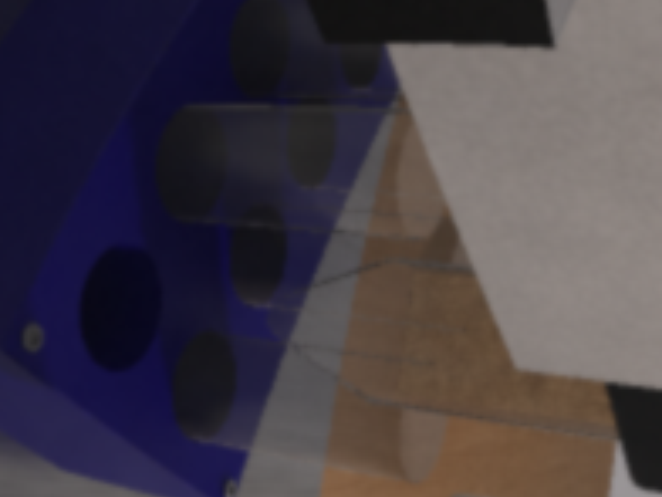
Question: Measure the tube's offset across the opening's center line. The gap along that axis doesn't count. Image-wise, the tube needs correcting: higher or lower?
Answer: Lower
